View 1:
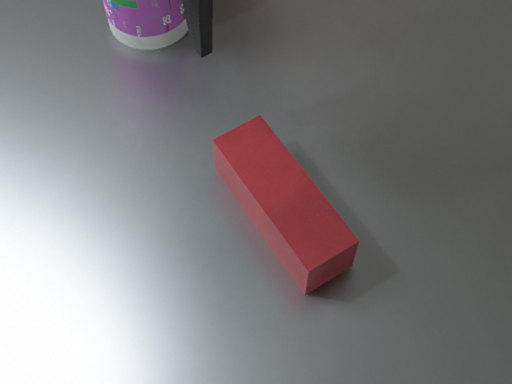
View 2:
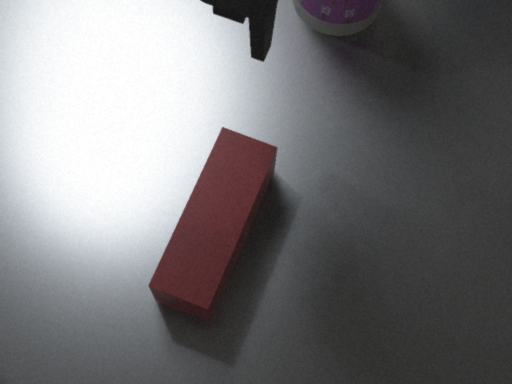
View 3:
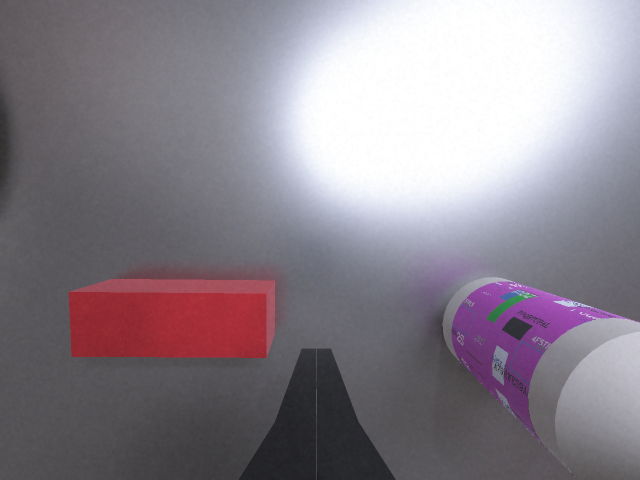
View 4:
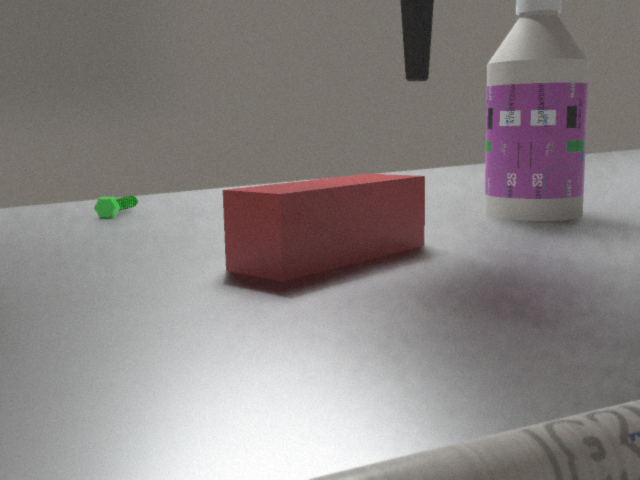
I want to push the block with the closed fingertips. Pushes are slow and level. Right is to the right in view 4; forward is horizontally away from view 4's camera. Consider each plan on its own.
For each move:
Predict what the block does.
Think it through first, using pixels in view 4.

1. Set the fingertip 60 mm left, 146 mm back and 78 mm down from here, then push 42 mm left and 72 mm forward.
Center of mass: (332, 220)
Path: (318, 261) to (236, 235)
Looking along the push, its line passes 46 mm left of the center of mass.
Pushing on the left turns it clockwise.
Answer: It slides, and turns clockwise by about 40° (seen from above).

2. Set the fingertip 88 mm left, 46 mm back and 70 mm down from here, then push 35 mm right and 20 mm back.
Center of mass: (332, 220)
Path: (265, 211) to (330, 214)
Looking along the push, its line passes 1 mm left of the center of mass.
That leaves almost no lever to turn it.
Answer: It slides along with almost no turn.
